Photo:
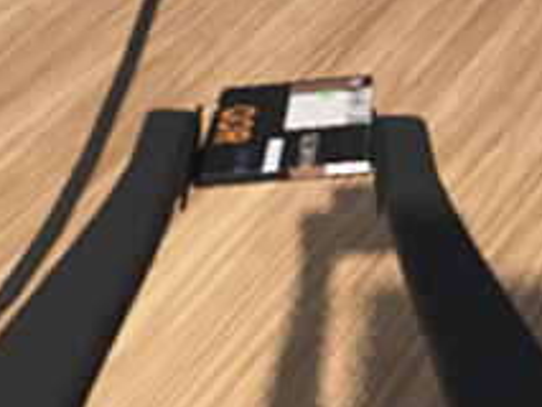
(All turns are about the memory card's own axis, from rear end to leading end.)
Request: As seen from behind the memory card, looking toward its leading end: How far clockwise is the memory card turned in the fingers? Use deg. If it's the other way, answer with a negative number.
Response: -8

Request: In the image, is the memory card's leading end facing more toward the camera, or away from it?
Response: away

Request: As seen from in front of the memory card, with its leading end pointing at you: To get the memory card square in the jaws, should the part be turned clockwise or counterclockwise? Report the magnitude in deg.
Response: 8 deg counterclockwise

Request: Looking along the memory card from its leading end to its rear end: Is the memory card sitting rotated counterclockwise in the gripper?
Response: no
